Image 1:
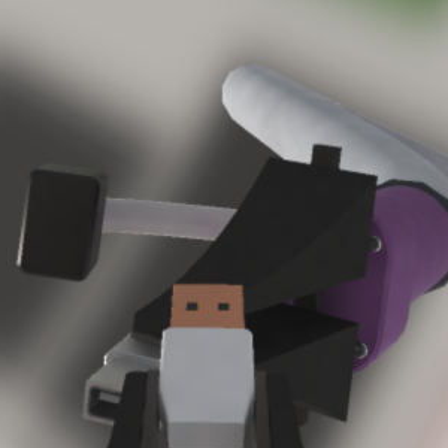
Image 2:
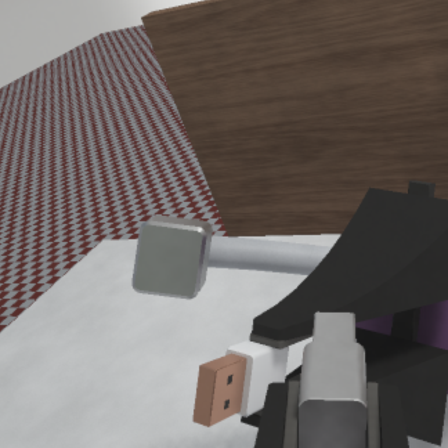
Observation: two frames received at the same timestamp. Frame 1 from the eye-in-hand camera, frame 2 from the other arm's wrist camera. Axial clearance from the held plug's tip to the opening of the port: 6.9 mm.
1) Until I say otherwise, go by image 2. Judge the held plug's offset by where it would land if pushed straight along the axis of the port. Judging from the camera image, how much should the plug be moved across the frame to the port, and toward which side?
24.2 mm toward the right
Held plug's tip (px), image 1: (207, 293)
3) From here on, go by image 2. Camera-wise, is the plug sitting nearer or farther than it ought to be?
farther
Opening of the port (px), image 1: (120, 407)
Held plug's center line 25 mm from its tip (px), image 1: (206, 410)
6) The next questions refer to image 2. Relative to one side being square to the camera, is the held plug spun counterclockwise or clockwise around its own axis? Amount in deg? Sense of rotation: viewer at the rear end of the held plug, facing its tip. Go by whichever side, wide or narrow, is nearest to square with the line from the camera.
Counterclockwise, 33°
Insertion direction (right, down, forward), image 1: [0.26, -0.02, 0.97]
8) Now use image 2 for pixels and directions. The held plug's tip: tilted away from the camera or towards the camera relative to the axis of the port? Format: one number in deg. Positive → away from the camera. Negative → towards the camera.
-13
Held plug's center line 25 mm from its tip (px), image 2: (266, 368)
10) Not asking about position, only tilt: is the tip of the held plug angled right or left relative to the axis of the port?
Left
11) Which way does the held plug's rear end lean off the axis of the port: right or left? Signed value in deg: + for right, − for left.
+28
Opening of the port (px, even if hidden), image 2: (334, 348)
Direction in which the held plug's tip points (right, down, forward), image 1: [0.01, -0.48, 0.88]
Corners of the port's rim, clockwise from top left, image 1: (91, 387), (153, 401), (150, 428), (89, 413)
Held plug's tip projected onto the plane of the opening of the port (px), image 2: (197, 417)
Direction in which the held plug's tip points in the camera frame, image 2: [-0.44, -0.08, -0.89]
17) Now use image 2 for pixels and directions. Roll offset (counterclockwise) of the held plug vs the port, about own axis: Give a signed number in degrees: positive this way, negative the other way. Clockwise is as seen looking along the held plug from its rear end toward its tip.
+2
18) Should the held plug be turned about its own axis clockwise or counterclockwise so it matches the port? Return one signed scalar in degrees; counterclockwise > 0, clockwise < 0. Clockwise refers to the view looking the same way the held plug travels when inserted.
-2
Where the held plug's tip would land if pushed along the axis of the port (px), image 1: (217, 283)
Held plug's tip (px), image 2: (203, 396)
